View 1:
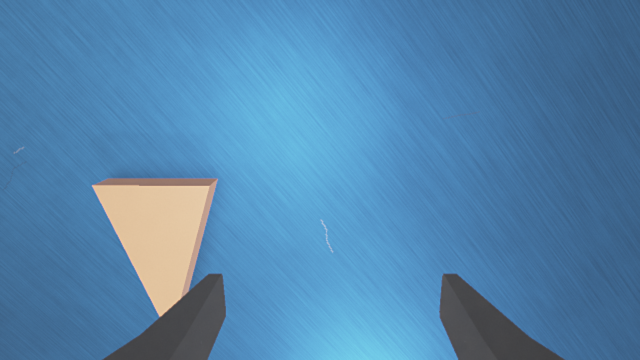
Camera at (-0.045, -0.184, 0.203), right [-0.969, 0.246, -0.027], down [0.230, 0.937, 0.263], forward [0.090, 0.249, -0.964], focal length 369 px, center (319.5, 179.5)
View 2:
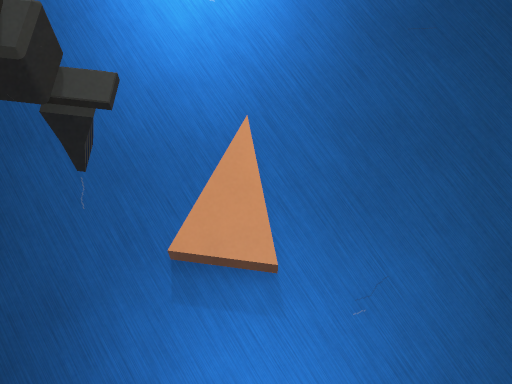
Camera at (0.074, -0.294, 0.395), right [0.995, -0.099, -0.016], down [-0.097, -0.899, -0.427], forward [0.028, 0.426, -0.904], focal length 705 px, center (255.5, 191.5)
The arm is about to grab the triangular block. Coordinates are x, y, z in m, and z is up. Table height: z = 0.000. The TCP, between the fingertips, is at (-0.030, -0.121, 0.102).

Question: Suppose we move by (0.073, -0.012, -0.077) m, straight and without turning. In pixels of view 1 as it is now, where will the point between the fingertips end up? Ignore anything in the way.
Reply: (189, 219)

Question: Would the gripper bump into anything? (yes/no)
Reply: no
